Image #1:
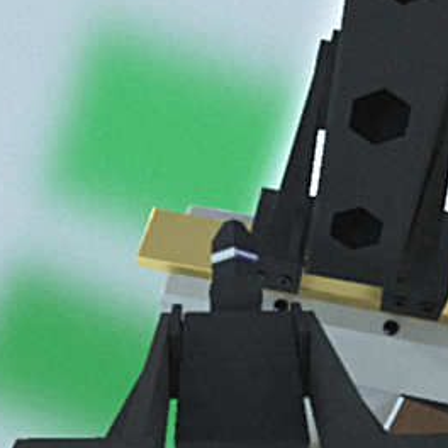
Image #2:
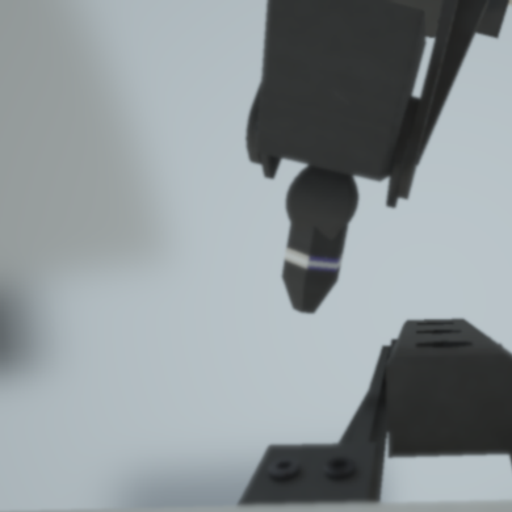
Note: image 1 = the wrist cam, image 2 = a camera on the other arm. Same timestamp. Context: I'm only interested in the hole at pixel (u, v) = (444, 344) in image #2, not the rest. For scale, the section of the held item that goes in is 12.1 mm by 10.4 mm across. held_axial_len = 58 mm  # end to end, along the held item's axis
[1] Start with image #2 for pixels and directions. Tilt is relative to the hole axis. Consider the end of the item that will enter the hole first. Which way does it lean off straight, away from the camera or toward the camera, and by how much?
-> Away from the camera, 16°

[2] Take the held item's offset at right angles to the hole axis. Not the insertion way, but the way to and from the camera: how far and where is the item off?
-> 3.9 mm too far from the camera

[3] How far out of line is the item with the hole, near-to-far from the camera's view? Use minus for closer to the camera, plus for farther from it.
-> +3.9 mm

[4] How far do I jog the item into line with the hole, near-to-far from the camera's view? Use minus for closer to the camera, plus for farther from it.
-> -3.9 mm

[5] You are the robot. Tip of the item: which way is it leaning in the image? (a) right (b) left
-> b

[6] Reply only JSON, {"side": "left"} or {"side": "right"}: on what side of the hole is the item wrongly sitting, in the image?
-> {"side": "left"}

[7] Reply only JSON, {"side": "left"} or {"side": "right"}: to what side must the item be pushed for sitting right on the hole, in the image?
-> {"side": "right"}

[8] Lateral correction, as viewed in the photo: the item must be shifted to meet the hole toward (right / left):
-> Right
